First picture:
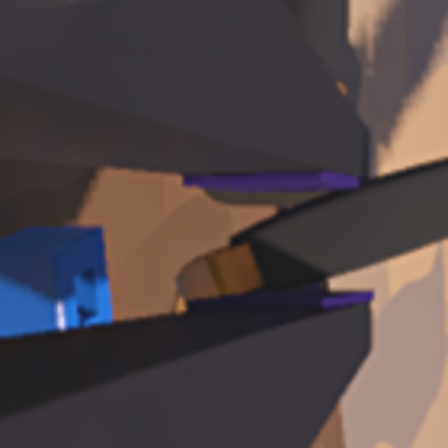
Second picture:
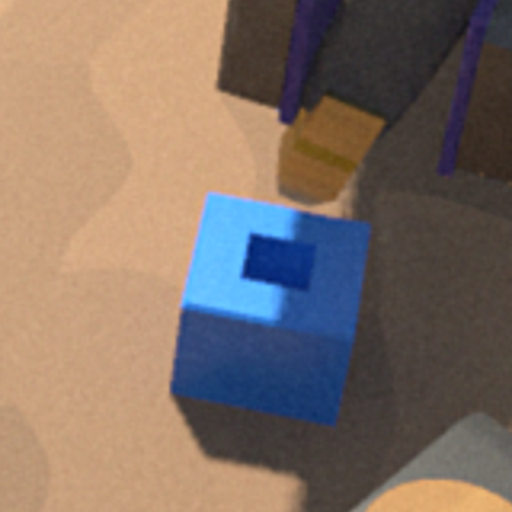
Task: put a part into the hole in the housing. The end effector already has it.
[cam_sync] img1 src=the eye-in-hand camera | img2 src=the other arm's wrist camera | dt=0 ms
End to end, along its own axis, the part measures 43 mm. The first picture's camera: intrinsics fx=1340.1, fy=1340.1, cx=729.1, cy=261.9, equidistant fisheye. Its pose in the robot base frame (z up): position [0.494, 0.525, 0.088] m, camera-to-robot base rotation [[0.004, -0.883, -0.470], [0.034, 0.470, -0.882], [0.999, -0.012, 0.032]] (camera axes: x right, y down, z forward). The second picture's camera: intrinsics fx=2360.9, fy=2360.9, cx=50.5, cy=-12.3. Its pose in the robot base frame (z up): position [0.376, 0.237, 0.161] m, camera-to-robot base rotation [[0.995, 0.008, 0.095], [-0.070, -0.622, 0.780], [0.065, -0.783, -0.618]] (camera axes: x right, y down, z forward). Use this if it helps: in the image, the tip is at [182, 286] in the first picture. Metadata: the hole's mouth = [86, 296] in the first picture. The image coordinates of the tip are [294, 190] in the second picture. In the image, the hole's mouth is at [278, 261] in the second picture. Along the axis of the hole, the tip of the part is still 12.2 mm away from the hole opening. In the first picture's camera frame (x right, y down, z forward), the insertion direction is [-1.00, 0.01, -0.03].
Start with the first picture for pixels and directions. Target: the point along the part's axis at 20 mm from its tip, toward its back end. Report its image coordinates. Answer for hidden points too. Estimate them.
[317, 240]
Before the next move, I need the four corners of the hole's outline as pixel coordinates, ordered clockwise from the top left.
[73, 277], [93, 266], [98, 314], [79, 326]
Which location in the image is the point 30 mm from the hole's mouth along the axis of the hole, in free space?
[306, 294]
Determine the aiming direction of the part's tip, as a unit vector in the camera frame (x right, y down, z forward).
[-0.95, 0.29, 0.11]
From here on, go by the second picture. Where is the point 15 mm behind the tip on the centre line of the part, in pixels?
[371, 65]
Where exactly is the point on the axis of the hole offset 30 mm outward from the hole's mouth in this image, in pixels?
[324, 2]
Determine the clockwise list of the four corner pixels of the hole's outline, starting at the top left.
[249, 231], [317, 244], [308, 292], [239, 278]
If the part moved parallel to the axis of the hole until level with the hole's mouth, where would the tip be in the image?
[276, 290]
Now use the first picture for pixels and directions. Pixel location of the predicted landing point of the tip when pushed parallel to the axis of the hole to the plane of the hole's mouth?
[97, 287]
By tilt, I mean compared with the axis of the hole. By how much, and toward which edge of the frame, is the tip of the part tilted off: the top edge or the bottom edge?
15.8° toward the bottom edge
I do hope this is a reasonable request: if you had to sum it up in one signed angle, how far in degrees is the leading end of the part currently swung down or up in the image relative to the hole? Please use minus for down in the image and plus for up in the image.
-15.8°
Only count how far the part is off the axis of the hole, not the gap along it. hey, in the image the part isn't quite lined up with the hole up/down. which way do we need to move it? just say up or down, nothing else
down
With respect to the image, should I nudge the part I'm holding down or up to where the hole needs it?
down
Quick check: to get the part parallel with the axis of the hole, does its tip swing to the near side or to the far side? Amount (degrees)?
near side, 8.5 deg
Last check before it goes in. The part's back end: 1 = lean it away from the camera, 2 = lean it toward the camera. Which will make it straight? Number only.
1
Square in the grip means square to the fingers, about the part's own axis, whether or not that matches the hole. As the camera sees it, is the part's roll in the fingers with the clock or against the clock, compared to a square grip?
against the clock
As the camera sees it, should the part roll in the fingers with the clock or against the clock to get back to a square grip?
with the clock
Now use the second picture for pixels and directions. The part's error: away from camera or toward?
Toward the camera.
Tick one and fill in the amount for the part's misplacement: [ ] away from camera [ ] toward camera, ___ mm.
Toward camera, 3.7 mm
